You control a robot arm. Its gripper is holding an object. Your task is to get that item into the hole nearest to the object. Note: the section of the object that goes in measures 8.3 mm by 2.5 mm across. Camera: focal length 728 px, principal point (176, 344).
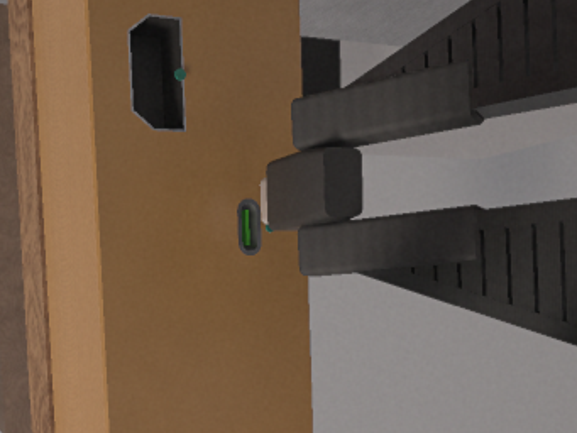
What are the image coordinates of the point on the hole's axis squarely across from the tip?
(266, 223)
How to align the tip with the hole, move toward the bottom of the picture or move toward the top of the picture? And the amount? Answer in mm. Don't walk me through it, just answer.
Down, 3.8 mm
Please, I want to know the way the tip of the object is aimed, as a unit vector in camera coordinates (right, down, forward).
[-0.36, -0.07, 0.93]
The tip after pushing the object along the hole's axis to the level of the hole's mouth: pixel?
(249, 206)
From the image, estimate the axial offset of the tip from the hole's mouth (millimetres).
6.4 mm
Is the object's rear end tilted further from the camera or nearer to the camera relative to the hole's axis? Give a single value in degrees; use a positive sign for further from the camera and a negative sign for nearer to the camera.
-2
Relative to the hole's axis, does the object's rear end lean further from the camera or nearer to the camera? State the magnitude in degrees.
Nearer, 2°
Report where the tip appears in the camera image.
(266, 201)
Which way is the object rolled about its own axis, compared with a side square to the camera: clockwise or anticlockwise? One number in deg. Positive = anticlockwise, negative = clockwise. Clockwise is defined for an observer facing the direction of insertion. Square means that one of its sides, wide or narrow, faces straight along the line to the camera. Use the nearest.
-12
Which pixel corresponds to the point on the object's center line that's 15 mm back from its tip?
(310, 190)
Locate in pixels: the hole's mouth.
(249, 227)
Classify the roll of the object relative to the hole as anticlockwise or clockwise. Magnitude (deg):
0°
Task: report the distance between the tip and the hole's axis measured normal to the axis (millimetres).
3.9 mm
